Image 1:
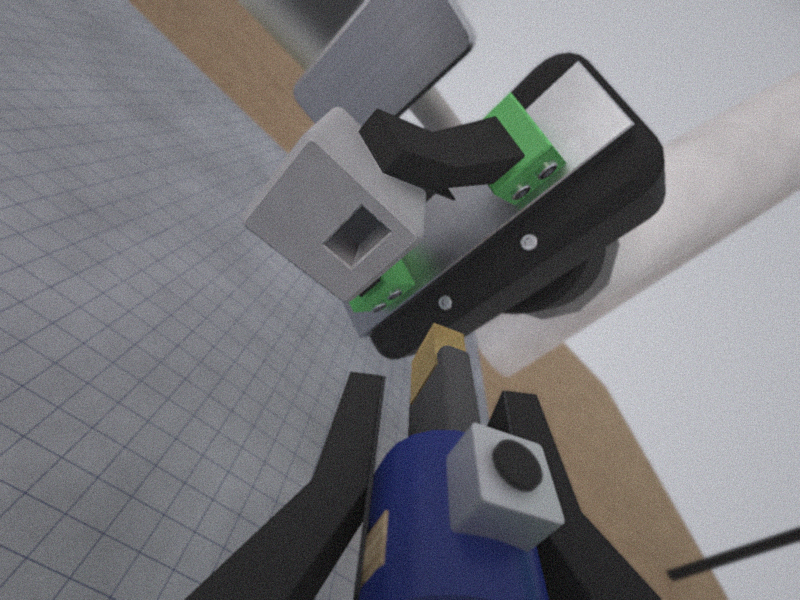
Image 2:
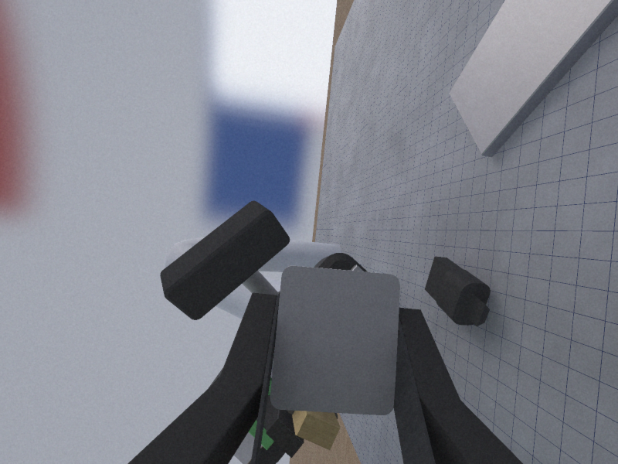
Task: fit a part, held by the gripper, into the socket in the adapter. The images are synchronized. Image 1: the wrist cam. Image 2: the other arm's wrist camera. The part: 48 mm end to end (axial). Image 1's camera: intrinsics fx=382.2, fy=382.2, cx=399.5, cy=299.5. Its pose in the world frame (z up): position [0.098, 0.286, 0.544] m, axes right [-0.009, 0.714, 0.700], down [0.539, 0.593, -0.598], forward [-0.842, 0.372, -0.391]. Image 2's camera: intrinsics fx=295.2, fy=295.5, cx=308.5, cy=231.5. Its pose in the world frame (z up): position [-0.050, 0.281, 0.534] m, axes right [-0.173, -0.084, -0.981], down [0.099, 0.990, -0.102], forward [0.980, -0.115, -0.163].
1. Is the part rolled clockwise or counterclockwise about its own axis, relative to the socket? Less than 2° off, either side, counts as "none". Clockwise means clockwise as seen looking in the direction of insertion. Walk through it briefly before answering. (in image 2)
Across its tip, its midline runs from (301, 424) to (334, 439)
Matched to the socket, that would run from (299, 432) to (336, 432)
So it's rolled about 22° counterclockwise
Answer: Counterclockwise
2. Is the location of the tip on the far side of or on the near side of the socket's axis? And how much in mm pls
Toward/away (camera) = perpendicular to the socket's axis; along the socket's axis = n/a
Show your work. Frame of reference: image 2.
Image 2: tip at (318, 432), socket at (314, 336)
Image 1: tip at (436, 346), socket at (356, 239)
Let g be the gap along the axis, d the offset away from image 2's camera, and s the offset to the right in image 2
s ≈ -4.9 mm
In image 2 it looks -23.9 mm out along the axis: 0.24 g - 0.96 d - 0.12 s = -23.9
In image 1 it looks 14.9 mm out along the axis: 0.5 g + 0.57 d + 0.65 s = 14.9
Solving: g = 5.5 mm, d = 26.9 mm
Answer: 26.9 mm to the far side
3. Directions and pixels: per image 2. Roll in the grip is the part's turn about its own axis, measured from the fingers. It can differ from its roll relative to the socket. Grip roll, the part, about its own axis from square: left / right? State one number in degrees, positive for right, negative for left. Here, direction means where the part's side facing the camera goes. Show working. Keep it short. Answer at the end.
Across its tip, its midline runs from (301, 424) to (334, 439)
Square in the fingers, that would run from (304, 419) to (332, 444)
So it's rolled about 16° left
Answer: -16
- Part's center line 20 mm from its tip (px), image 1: (440, 422)
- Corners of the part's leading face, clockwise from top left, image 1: (433, 322), (461, 333), (439, 368), (413, 359)
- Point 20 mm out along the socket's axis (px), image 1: (332, 302)
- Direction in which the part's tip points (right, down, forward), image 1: [0.05, -0.53, 0.85]
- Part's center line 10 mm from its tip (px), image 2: (312, 412)
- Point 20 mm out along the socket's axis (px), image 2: (309, 322)
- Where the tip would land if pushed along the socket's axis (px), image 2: (320, 444)
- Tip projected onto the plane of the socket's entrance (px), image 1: (436, 328)
